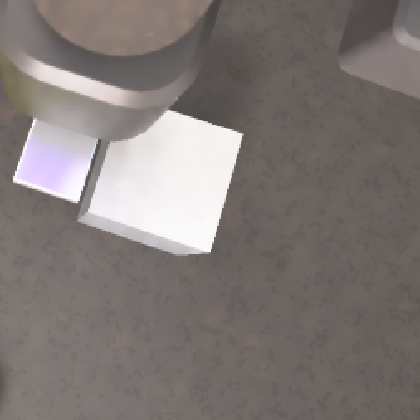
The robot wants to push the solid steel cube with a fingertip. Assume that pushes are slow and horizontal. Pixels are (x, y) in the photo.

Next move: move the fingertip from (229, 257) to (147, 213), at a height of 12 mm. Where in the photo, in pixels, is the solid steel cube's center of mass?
(152, 181)

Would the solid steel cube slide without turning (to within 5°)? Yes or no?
No
